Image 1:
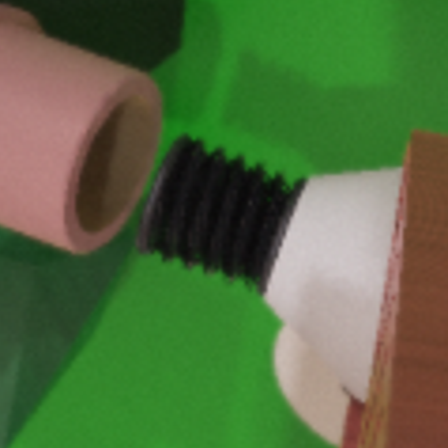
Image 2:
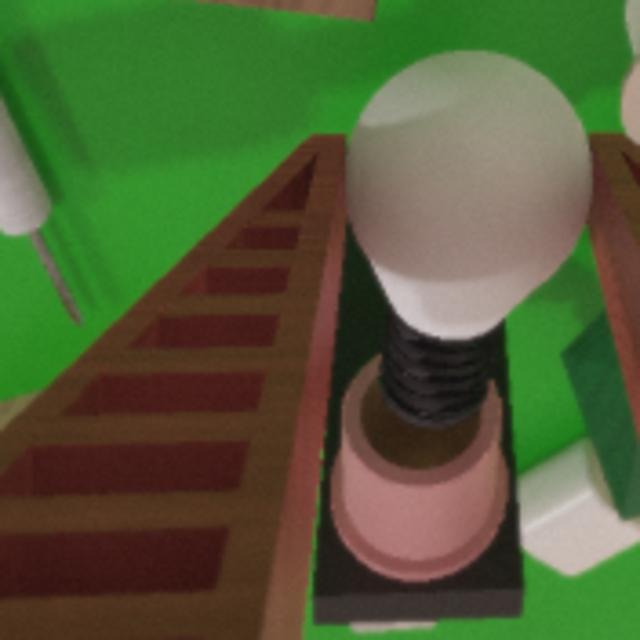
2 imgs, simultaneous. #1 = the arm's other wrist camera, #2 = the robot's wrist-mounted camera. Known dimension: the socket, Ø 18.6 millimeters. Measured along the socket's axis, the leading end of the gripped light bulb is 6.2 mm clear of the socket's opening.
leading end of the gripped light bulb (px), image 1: (160,192)
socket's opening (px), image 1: (116,164)
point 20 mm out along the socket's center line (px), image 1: (262,220)
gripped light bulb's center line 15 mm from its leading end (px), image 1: (273,233)
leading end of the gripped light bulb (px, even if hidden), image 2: (432,384)
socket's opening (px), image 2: (421,410)
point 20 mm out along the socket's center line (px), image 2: (423,323)
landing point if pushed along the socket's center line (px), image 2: (431,410)
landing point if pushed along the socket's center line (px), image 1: (115,175)
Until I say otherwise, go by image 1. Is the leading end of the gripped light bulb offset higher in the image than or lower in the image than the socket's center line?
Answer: lower
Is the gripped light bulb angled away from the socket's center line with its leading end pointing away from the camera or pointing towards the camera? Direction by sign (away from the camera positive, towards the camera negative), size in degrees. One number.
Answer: -11
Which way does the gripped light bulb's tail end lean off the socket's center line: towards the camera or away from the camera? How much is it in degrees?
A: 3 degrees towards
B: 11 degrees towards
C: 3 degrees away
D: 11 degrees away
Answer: D
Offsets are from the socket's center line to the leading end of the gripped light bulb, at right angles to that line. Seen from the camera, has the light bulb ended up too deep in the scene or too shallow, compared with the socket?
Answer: Too deep
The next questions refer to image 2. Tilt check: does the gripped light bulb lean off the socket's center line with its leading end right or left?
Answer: left
